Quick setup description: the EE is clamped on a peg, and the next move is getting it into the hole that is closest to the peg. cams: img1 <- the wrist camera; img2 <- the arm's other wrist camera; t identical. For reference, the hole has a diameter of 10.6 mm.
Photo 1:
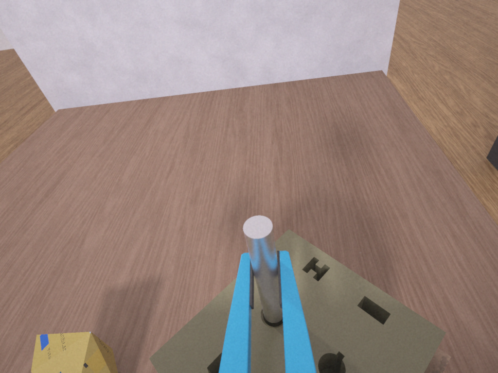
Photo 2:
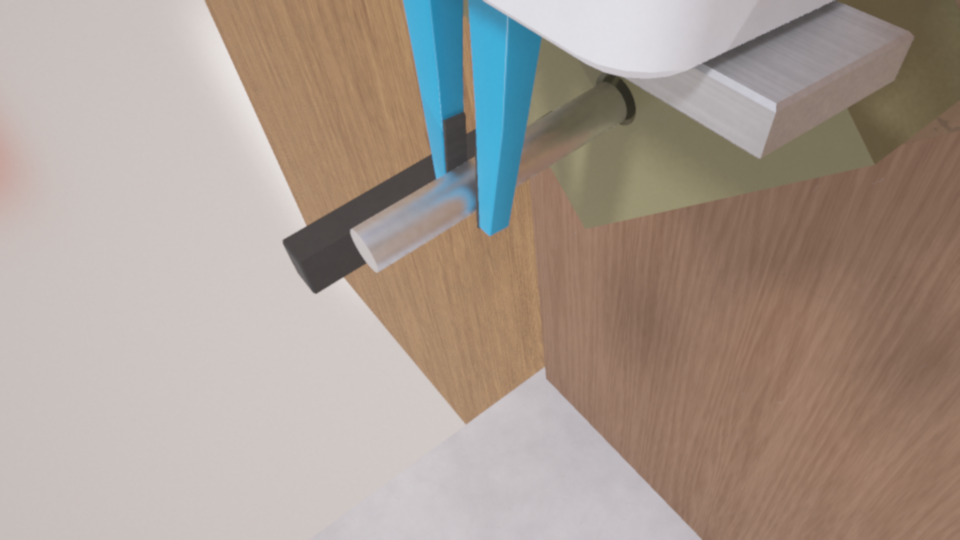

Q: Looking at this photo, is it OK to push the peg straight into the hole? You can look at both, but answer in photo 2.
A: Yes. It's lined up and straight, so guide it straight in.
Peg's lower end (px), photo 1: (273, 312)
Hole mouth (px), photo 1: (274, 314)
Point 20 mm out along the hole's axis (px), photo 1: (269, 293)
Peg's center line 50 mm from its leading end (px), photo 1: (262, 249)
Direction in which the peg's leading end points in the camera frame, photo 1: [0.14, 0.73, 0.67]
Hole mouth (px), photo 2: (615, 99)
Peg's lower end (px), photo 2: (611, 102)
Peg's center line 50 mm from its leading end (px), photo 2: (419, 218)
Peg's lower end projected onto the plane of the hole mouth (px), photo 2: (615, 100)
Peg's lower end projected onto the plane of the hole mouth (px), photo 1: (274, 313)
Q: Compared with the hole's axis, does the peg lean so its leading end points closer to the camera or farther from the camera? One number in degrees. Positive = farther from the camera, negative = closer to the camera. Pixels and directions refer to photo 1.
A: 0
